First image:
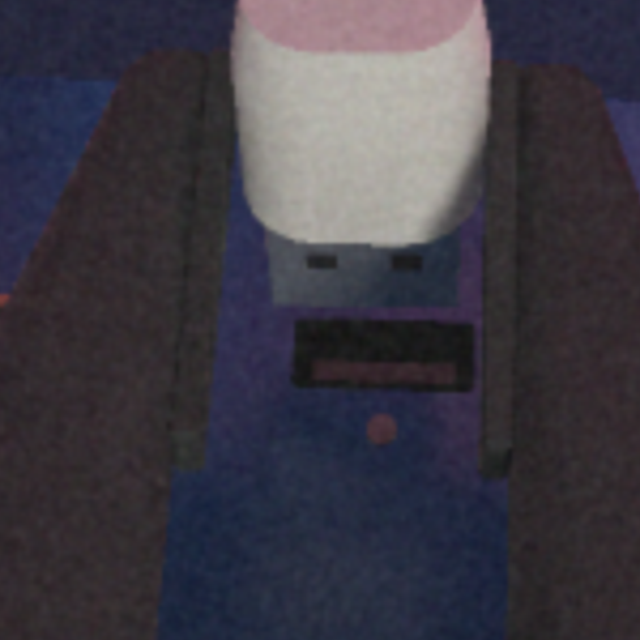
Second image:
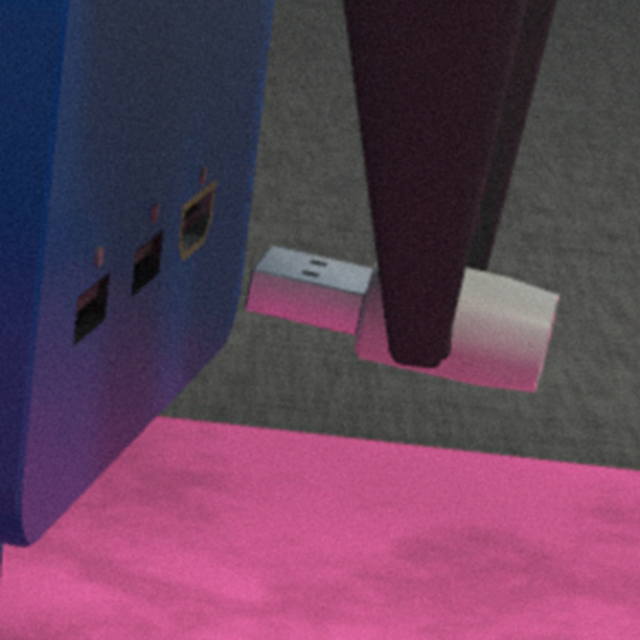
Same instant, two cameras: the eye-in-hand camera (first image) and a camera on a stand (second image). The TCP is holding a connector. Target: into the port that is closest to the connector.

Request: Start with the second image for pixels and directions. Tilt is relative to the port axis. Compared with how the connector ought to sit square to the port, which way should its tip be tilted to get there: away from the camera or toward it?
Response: Away from the camera

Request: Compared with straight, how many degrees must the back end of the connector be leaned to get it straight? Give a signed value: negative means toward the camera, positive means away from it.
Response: -3°

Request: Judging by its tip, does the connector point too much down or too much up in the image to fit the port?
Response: up

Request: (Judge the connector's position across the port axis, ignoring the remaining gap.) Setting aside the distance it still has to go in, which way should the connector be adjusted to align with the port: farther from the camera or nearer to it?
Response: Nearer

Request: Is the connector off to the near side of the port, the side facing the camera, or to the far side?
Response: far

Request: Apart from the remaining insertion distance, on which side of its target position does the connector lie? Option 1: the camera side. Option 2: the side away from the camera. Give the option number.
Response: 2
